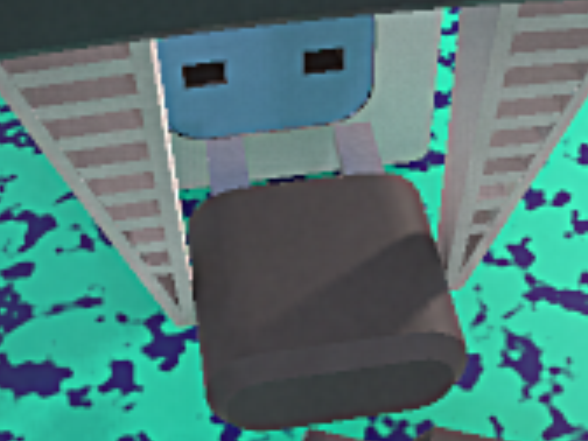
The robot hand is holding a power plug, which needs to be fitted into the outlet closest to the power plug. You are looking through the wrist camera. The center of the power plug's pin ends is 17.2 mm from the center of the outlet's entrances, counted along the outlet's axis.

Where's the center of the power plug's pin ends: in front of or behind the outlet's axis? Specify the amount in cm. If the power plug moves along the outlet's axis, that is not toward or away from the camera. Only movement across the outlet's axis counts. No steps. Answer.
Behind, 0.18 cm

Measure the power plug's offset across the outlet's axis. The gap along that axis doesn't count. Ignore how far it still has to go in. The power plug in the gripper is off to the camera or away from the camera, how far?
Away from the camera, 1.8 mm.

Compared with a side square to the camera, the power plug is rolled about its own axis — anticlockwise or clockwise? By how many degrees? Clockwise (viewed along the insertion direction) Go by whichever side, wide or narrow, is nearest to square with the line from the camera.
Clockwise, 7°
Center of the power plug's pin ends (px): (288, 137)
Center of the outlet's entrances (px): (264, 67)
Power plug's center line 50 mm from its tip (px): (338, 382)
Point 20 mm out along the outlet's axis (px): (279, 142)
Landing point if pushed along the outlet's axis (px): (274, 73)
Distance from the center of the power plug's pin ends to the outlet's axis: 0.25 cm
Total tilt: 0°
